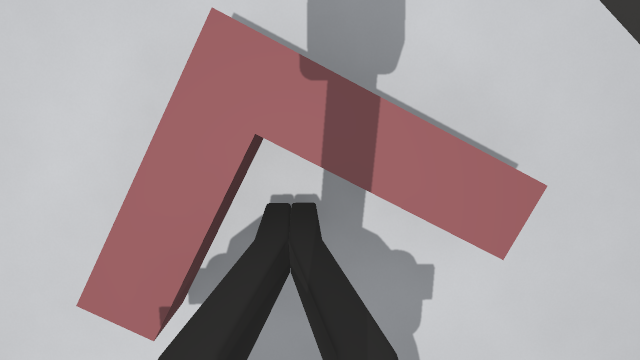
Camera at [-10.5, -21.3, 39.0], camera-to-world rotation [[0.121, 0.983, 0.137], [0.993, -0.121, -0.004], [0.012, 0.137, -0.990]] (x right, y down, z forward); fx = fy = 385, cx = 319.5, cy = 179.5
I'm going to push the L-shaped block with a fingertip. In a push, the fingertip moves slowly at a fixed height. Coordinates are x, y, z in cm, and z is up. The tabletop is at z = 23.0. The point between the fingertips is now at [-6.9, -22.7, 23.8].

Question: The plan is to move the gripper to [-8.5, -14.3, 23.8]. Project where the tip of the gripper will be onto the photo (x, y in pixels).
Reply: [496, 156]

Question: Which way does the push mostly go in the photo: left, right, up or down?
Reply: right

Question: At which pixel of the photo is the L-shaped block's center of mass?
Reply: [286, 168]

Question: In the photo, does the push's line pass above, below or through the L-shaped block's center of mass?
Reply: Below it

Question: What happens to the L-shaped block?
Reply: It slides, and turns counterclockwise by about 20° (seen from above).

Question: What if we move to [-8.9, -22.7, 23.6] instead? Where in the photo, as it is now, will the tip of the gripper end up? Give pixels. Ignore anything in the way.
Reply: [285, 171]
